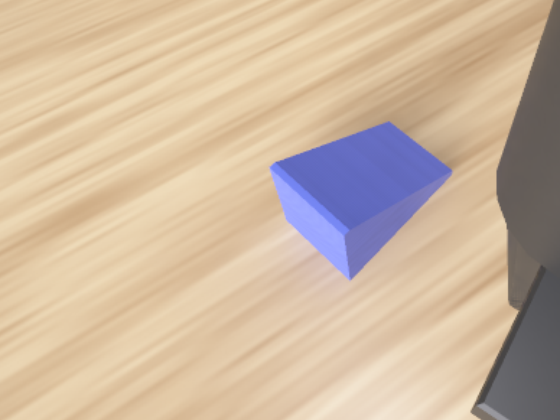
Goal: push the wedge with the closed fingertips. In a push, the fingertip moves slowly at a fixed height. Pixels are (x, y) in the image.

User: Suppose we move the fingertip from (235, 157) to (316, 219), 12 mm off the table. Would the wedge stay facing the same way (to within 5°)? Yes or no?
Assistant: No
